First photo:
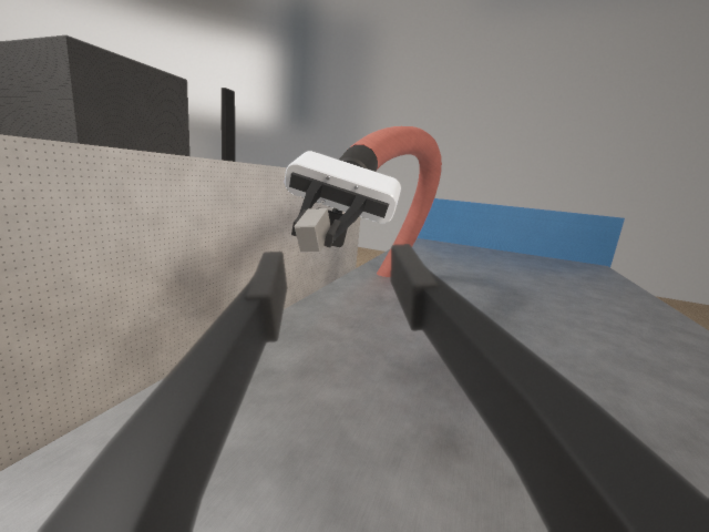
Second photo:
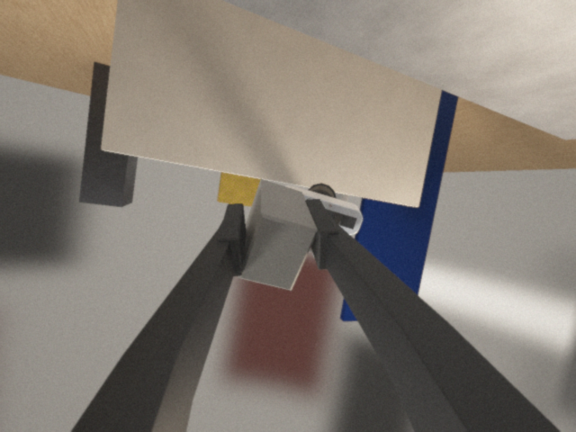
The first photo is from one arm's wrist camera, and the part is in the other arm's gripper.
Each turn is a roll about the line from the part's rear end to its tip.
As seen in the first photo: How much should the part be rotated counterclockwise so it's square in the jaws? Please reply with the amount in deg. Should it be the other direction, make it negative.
-22

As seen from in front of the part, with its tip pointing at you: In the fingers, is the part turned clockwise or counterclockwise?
counterclockwise
